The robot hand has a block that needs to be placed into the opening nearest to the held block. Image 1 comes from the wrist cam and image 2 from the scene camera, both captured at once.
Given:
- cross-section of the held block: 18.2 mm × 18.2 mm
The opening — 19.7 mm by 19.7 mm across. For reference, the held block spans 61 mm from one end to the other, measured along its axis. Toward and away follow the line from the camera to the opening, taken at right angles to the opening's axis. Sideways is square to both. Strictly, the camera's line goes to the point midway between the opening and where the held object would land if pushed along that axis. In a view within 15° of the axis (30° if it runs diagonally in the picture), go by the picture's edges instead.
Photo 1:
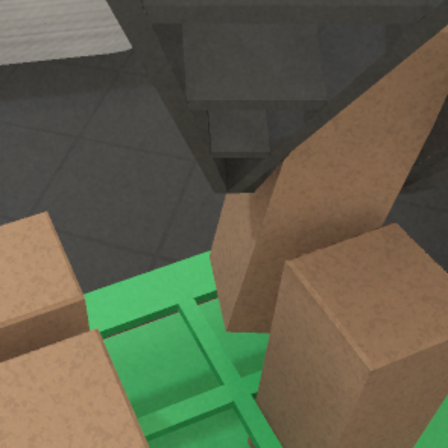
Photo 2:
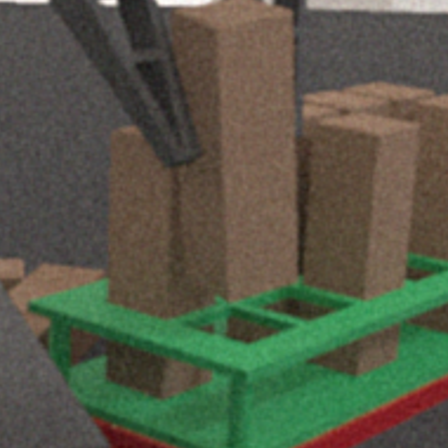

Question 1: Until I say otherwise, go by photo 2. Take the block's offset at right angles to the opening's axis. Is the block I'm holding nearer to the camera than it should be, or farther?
It's farther than it should be.
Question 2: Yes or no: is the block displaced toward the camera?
No
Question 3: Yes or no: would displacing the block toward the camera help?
Yes
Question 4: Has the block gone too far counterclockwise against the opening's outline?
No
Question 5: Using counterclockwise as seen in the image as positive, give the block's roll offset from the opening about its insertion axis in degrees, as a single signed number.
-19
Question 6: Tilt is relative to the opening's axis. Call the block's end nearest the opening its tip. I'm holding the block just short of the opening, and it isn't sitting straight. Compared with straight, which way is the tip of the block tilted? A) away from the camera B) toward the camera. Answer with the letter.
A
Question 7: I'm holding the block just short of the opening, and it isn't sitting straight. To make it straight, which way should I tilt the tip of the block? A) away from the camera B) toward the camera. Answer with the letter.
B
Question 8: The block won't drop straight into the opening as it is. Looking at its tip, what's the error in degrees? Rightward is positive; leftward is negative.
+5°
